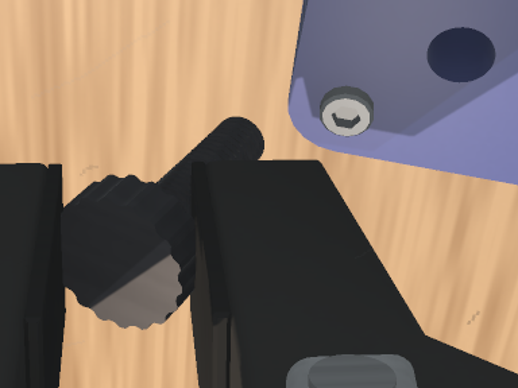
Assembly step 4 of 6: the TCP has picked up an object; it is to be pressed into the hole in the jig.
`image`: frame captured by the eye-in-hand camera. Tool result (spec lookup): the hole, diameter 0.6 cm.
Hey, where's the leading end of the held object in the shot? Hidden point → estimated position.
(241, 139)

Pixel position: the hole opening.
(461, 55)

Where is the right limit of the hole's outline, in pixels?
(495, 58)

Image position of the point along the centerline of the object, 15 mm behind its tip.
(162, 217)

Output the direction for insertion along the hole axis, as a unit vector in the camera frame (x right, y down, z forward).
[0.10, -0.62, 0.78]

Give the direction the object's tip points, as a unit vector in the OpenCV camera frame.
[0.41, -0.42, 0.81]

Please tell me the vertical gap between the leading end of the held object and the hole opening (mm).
3

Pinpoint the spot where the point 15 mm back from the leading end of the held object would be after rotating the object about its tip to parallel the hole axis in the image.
(219, 253)

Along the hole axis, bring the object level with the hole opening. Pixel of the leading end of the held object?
(245, 122)

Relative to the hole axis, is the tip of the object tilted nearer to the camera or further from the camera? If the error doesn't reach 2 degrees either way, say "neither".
further

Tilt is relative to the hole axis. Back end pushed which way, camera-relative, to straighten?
Away from the camera.

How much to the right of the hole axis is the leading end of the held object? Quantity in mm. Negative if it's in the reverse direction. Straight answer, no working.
-19

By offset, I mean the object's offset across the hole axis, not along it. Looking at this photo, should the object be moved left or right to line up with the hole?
It should be moved right.

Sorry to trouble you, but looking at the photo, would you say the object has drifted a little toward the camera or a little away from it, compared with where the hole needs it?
away

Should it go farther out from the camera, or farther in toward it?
Farther in toward the camera, 10 mm.

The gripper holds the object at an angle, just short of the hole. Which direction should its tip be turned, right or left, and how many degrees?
Left, 19 degrees

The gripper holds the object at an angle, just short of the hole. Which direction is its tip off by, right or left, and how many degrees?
Right, 19 degrees
